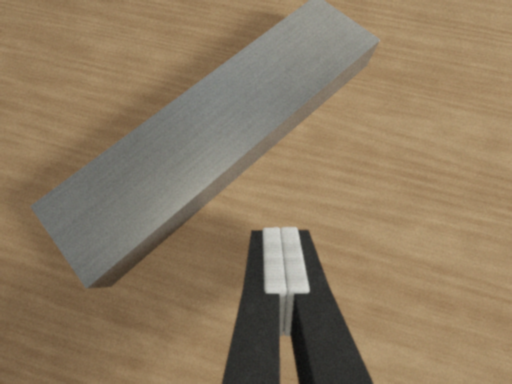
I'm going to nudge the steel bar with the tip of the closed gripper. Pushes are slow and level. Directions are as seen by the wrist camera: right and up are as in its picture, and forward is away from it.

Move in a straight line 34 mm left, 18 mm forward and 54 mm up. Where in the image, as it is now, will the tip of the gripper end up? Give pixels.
(204, 130)

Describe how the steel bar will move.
It slides, and turns clockwise by about 20° (seen from above).

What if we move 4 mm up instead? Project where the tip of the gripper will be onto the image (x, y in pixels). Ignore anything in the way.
(279, 241)
